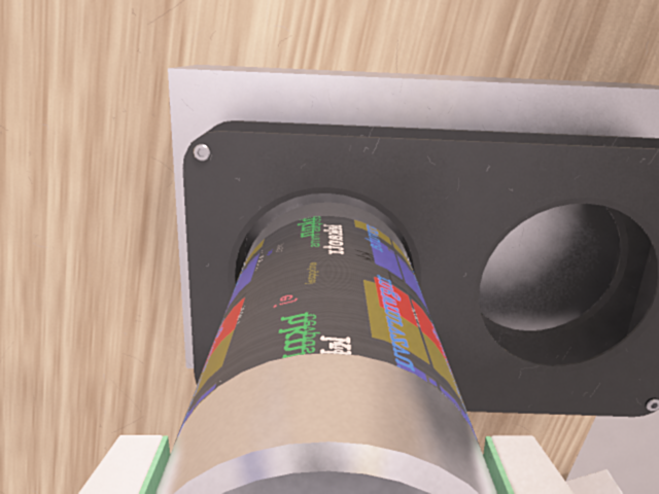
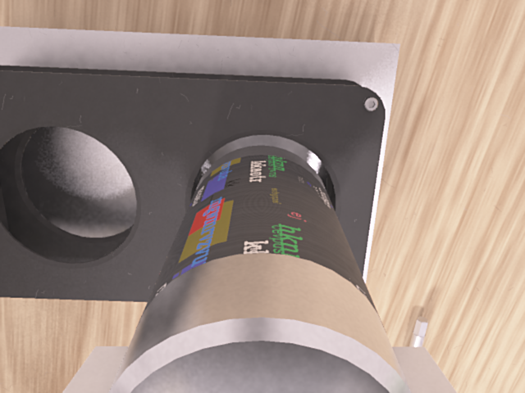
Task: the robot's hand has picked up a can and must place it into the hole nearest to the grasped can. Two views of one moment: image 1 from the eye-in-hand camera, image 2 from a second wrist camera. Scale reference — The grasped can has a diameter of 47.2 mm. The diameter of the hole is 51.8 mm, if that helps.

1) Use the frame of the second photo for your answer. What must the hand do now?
It's lined up and straight, so push it straight in.

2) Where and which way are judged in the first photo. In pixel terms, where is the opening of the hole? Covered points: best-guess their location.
(324, 281)

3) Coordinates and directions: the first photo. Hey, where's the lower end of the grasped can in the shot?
(327, 280)

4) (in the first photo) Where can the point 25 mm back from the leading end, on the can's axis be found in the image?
(327, 322)

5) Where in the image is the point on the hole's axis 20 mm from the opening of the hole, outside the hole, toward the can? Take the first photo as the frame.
(324, 314)

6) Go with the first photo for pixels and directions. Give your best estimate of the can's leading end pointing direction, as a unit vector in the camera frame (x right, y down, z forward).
[0.00, -0.35, 0.94]

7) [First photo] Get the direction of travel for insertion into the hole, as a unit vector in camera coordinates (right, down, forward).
[0.00, -0.35, 0.94]

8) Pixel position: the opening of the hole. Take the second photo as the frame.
(263, 207)

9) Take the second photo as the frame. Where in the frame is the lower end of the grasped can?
(260, 209)

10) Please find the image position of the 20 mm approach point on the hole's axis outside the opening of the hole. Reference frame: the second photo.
(263, 231)

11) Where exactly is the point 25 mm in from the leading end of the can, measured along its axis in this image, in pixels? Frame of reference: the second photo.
(260, 240)

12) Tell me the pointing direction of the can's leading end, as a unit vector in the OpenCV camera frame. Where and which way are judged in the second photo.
[0.00, -0.35, 0.94]

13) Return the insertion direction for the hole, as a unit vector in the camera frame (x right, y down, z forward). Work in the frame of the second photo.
[0.00, -0.35, 0.94]

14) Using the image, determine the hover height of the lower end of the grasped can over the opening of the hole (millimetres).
0.2 mm

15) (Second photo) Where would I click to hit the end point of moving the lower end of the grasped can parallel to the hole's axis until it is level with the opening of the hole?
(260, 208)

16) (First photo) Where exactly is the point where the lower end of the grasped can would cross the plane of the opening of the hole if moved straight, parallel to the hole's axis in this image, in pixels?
(327, 279)
